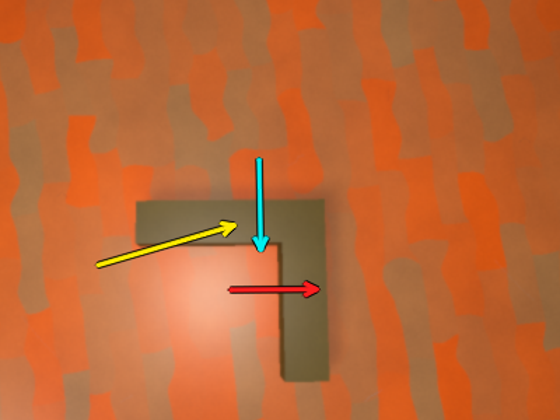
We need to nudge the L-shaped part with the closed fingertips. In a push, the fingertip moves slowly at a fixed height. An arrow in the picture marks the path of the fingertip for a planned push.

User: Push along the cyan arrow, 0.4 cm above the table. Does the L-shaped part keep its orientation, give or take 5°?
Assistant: Yes
